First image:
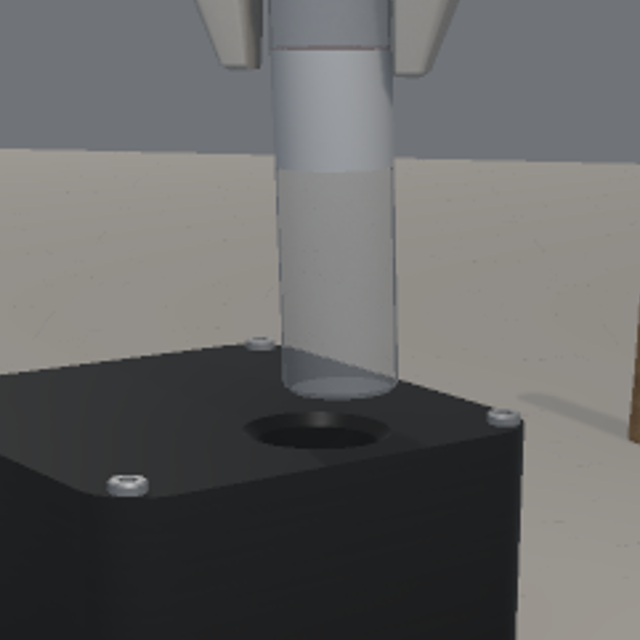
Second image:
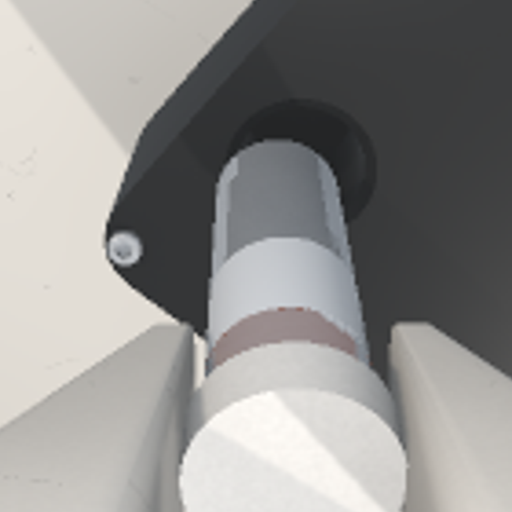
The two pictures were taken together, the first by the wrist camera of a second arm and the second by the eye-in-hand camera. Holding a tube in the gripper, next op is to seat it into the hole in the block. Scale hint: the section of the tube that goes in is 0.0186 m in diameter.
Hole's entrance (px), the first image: (317, 429)
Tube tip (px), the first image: (341, 387)
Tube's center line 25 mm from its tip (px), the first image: (336, 233)
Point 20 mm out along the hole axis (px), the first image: (317, 308)
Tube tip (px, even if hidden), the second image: (277, 194)
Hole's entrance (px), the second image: (301, 171)
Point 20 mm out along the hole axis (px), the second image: (302, 222)
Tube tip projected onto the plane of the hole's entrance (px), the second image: (277, 177)
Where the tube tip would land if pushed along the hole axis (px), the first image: (341, 429)

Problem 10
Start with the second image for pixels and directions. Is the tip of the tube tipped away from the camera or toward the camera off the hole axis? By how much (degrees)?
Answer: 0°

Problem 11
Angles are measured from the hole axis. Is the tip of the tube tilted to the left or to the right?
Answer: The tip is tilted to the left.

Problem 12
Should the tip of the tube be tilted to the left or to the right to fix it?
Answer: The tip should be tilted to the right.

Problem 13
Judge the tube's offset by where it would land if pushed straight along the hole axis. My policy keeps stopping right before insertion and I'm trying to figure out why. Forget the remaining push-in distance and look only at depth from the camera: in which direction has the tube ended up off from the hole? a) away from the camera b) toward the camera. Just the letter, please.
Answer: a

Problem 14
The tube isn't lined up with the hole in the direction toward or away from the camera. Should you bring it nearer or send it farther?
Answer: Nearer

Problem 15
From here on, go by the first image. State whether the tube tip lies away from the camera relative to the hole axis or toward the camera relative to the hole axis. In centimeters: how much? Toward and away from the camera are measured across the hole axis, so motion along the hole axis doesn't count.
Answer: 0.0 cm
